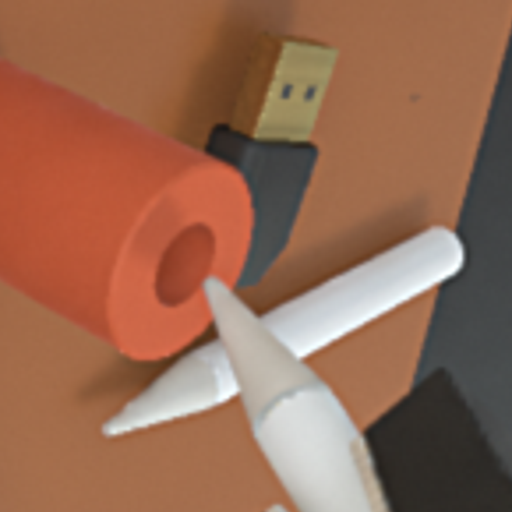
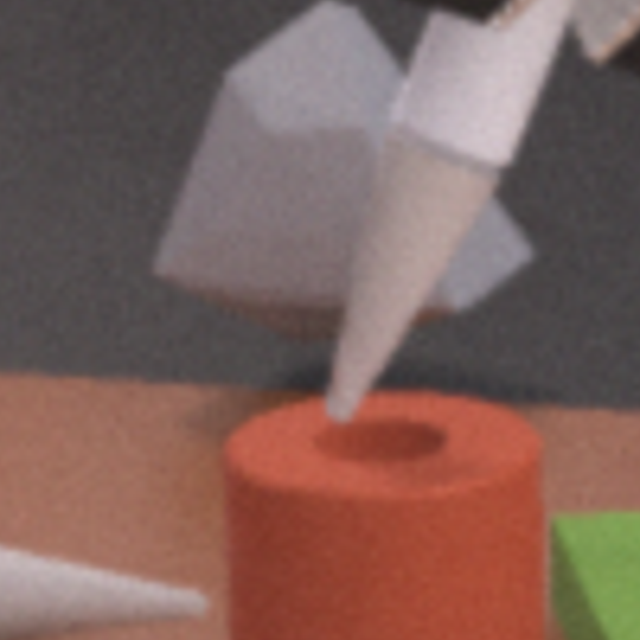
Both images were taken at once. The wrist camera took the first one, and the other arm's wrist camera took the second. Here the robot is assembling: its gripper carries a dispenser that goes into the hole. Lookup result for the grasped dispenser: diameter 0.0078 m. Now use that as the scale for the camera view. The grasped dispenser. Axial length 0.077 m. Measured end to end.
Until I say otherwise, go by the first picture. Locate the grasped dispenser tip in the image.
(210, 282)

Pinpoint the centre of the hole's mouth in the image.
(185, 265)

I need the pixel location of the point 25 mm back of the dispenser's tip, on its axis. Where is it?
(330, 474)

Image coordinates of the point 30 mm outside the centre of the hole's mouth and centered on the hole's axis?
(454, 407)

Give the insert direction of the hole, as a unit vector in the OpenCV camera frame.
[-0.70, -0.48, 0.52]

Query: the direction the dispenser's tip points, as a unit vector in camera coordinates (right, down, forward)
[-0.36, -0.75, 0.56]

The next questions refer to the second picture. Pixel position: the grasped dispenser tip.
(336, 416)

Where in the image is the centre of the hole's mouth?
(381, 440)

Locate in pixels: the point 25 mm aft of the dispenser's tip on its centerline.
(487, 47)

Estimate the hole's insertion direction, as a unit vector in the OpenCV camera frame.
[0.02, 0.98, 0.21]

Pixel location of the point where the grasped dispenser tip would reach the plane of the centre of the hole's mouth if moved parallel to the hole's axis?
(336, 423)

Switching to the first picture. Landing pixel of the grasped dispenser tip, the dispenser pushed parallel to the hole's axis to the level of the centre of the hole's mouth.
(206, 280)

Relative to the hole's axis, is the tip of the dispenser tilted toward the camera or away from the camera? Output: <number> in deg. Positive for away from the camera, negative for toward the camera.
11

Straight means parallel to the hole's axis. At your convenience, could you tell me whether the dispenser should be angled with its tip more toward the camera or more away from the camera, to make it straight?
Toward

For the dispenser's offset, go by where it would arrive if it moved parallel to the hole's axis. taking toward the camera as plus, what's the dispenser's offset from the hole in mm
-4.5 mm

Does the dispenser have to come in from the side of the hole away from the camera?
Yes

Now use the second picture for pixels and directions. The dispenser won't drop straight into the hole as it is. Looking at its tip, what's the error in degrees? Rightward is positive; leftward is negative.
-24°

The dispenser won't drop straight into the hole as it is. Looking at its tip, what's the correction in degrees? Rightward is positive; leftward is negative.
+24°
